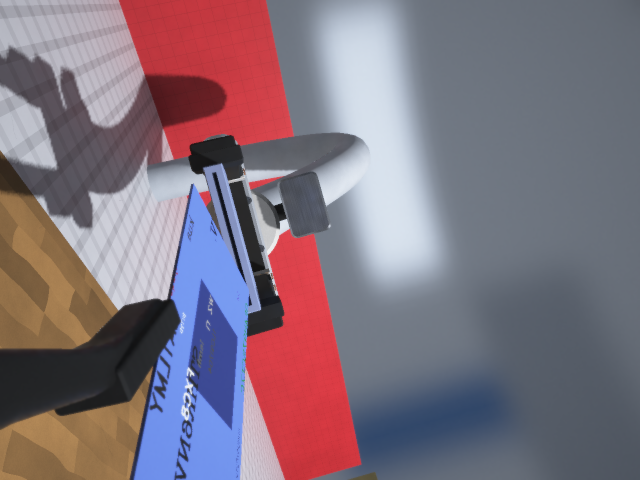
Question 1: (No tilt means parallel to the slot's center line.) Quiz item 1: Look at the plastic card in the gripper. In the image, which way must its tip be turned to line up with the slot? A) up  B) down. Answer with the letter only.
B
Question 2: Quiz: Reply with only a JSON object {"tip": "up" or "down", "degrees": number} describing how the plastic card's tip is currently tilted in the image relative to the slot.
{"tip": "up", "degrees": 42}
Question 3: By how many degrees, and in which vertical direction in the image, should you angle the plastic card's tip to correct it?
42° down
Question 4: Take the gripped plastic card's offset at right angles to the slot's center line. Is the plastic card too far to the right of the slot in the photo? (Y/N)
N
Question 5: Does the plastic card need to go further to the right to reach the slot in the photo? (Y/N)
Y
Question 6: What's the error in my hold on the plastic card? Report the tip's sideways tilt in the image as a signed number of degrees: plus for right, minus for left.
3°
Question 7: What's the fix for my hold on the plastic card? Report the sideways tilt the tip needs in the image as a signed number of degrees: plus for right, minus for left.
-3°
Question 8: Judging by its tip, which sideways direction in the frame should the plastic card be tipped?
Left
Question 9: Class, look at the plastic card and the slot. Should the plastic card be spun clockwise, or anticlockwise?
clockwise
